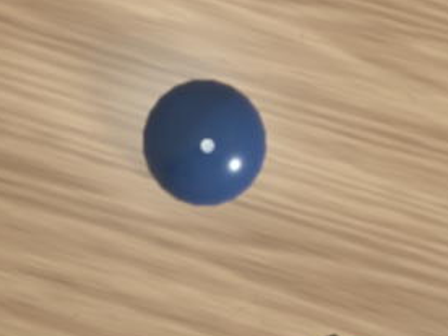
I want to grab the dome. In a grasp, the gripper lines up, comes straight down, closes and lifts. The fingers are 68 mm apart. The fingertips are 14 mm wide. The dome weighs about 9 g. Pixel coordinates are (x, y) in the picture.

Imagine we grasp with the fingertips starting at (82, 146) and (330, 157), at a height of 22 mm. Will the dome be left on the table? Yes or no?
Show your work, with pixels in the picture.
Way in: clear.
Between the pads: nothing. They close 3 mm short of it.
Answer: Yes
